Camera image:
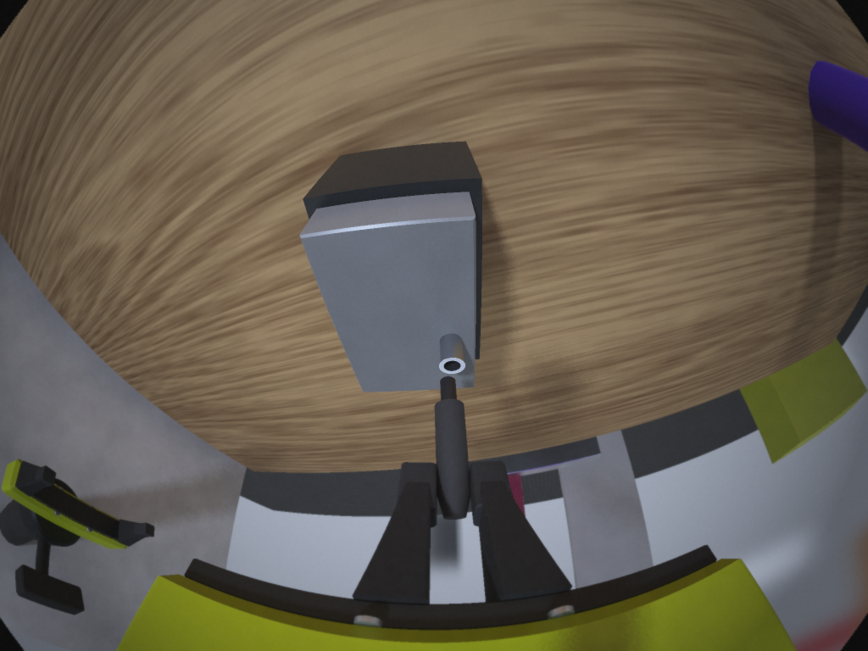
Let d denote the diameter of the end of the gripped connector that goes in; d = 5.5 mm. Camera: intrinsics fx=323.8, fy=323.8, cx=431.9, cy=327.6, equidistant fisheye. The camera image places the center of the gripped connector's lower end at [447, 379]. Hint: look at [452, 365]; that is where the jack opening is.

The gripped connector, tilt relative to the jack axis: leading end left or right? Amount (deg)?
left, 1 degree

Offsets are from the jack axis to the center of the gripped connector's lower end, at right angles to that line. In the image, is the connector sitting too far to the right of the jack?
No

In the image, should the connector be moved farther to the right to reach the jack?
Yes
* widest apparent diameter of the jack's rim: 17 px
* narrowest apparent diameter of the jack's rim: 10 px
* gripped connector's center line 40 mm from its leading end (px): [453, 490]
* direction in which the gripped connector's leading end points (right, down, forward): [-0.02, -0.73, 0.68]
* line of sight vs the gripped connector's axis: 56 degrees
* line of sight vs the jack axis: 53 degrees
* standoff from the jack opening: 5.4 mm
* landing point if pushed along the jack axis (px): [447, 367]
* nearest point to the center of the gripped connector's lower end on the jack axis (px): [452, 378]
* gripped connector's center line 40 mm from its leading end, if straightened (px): [451, 489]
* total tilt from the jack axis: 2 degrees
